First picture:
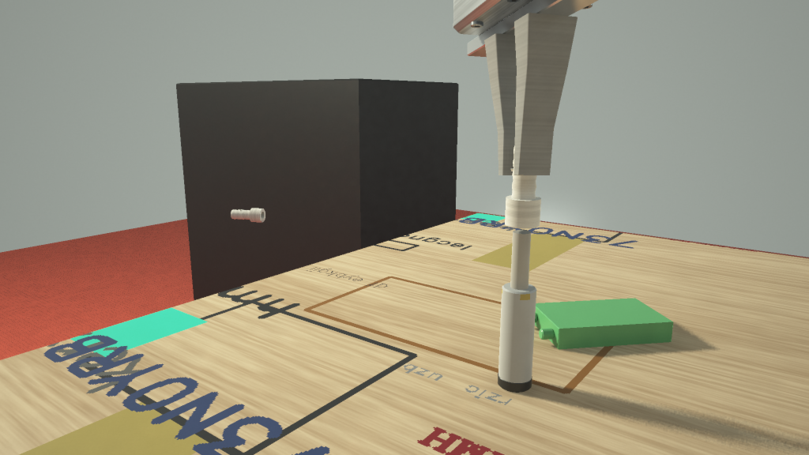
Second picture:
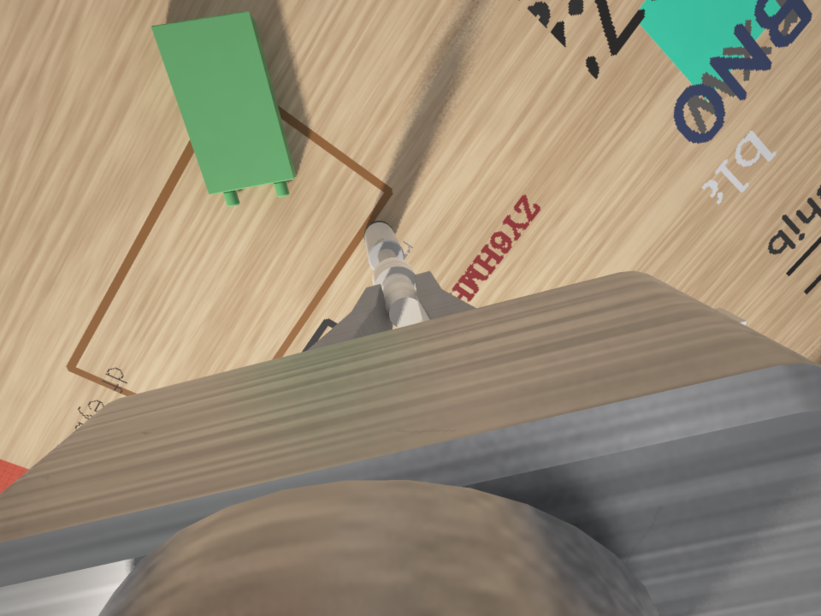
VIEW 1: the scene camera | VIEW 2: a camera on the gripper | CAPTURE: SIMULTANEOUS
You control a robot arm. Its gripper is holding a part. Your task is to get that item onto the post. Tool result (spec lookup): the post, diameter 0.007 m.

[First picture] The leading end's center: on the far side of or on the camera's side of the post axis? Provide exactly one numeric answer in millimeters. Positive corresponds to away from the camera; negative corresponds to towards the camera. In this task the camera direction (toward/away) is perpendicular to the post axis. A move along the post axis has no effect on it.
0
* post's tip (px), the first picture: [521, 231]
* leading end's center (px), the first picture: [522, 225]
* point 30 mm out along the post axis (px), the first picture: [525, 154]
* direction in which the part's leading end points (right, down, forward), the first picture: [0.00, 0.98, 0.22]
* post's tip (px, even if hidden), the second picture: [392, 275]
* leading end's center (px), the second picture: [393, 277]
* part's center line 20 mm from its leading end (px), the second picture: [400, 298]
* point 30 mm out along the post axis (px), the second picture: [403, 308]
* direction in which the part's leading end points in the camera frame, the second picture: [-0.15, -0.35, 0.93]
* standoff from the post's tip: 3 mm
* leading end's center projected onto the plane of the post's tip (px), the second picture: [392, 275]
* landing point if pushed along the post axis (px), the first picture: [521, 231]
